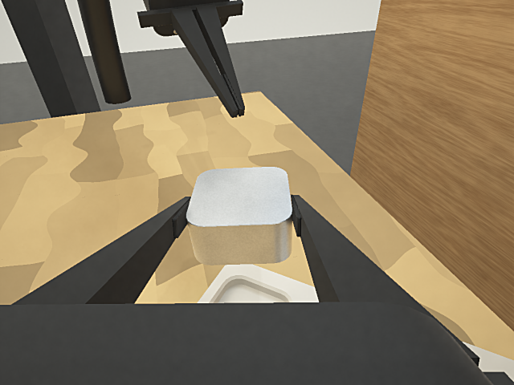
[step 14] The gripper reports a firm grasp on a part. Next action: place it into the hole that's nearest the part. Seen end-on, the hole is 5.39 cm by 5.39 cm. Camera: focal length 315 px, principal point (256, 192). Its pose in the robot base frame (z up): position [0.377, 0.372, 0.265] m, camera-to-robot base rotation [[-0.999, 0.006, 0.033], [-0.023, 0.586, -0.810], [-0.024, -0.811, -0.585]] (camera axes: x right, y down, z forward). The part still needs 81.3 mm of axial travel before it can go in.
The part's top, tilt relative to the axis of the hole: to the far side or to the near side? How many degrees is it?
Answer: far side, 1°
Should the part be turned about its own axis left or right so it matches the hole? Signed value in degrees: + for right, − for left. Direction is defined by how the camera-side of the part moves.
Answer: -26
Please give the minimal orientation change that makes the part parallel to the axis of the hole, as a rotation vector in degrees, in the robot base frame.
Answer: [-1, -2, 0]
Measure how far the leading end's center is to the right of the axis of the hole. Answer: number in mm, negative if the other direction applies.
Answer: 2.4
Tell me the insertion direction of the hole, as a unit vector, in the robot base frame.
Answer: [0.00, 0.00, -1.00]
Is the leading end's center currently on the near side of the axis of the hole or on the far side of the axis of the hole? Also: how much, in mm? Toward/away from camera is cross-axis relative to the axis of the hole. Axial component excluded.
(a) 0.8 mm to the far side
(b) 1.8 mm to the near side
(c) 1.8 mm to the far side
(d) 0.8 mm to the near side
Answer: b
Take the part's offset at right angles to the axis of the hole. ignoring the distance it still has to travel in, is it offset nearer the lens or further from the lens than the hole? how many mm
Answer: nearer the lens, 1.8 mm
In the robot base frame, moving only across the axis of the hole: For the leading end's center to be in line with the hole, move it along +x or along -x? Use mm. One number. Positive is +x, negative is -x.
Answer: 2.6
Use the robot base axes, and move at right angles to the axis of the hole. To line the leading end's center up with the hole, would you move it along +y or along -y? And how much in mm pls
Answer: -y, 1.5 mm
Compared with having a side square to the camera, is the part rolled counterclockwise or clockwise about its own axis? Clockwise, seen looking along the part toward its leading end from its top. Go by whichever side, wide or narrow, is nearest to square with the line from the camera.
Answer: clockwise
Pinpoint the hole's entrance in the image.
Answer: (246, 312)
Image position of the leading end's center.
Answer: (244, 230)
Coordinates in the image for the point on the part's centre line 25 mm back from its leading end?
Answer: (240, 194)
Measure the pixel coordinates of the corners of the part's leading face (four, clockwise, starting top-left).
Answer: (205, 204), (286, 201), (293, 263), (191, 266)
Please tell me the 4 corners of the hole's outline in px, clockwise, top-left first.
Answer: (232, 273), (295, 297), (264, 364), (193, 329)
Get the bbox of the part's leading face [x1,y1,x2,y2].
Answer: [191, 201, 293, 266]
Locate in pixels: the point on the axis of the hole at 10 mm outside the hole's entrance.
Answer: (245, 304)
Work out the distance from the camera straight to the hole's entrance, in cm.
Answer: 24.2 cm
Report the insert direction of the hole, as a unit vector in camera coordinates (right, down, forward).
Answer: [0.02, 0.81, 0.59]
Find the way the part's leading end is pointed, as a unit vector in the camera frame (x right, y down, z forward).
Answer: [0.05, 0.82, 0.57]
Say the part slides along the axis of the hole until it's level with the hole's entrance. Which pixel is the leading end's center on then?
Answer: (249, 314)
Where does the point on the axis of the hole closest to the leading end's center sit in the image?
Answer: (239, 228)
